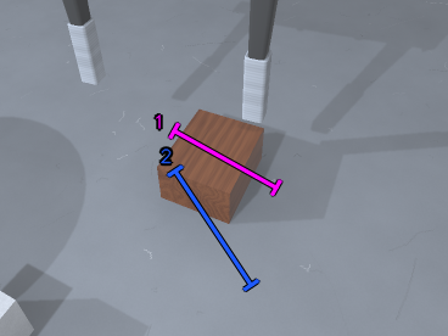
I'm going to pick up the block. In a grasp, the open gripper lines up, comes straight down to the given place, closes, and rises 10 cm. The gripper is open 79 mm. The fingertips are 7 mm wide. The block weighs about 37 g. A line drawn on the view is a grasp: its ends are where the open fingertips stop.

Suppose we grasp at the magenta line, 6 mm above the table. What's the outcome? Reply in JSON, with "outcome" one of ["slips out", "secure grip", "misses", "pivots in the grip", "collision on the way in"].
{"outcome": "secure grip"}
